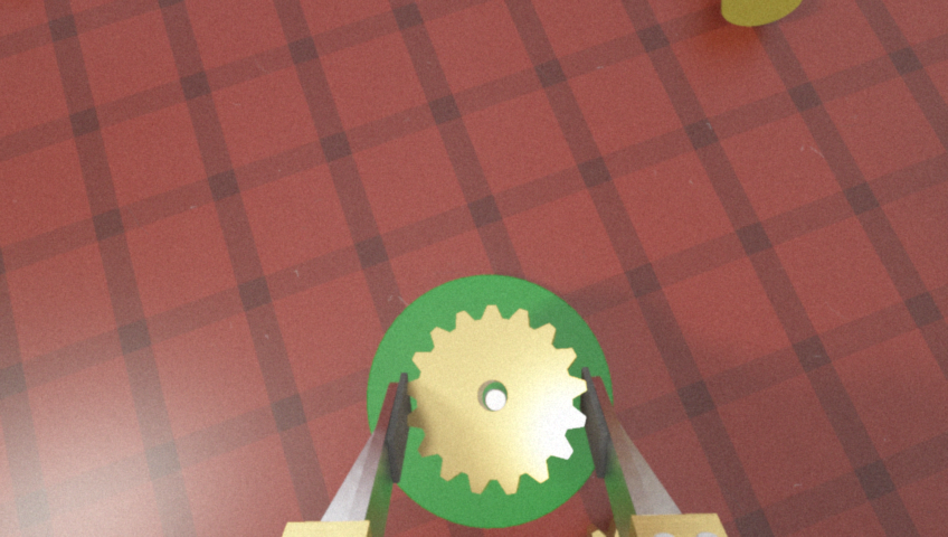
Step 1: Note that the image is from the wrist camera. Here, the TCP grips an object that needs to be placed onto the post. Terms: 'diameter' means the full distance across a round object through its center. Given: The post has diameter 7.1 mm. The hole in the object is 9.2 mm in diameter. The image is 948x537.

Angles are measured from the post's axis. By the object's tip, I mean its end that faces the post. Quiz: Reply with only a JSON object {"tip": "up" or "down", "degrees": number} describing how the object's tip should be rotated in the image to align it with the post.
{"tip": "up", "degrees": 4.0}
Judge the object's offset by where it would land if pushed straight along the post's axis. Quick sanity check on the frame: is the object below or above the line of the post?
Above
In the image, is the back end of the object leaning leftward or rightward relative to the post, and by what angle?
Leftward, 9.3°
